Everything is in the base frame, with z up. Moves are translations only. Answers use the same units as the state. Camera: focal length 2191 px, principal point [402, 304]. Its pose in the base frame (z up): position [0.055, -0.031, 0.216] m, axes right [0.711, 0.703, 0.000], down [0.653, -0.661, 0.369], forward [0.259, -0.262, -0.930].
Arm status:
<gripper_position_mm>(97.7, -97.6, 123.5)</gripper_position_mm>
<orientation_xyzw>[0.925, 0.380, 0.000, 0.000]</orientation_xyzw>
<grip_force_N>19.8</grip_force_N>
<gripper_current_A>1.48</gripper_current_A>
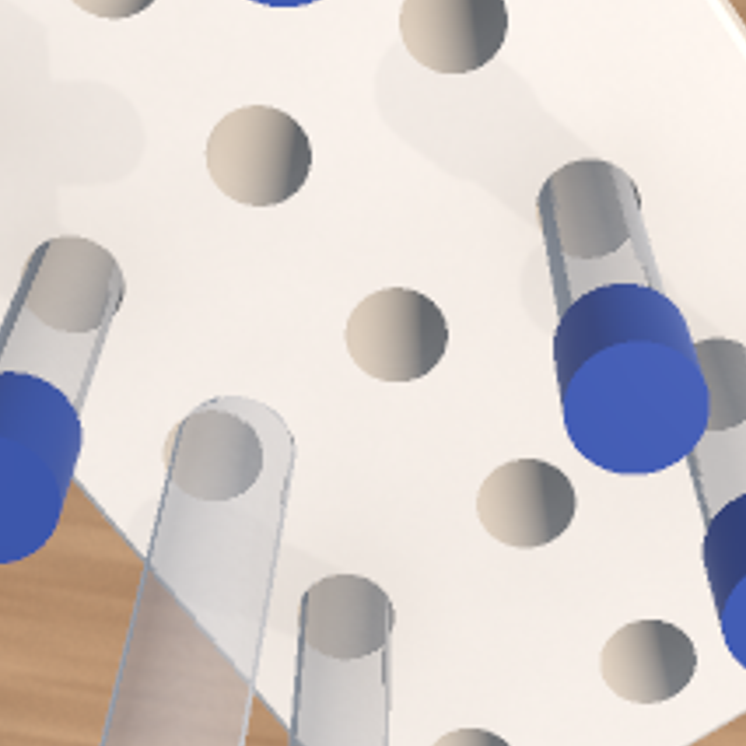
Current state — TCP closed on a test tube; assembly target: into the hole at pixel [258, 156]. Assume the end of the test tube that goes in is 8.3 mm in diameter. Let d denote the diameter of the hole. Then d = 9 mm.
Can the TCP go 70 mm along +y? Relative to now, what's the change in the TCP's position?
(0.0, 70.0, 0.0)
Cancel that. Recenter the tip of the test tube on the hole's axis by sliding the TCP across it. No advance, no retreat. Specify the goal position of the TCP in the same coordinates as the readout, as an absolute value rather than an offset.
(91.7, -92.6, 123.5)
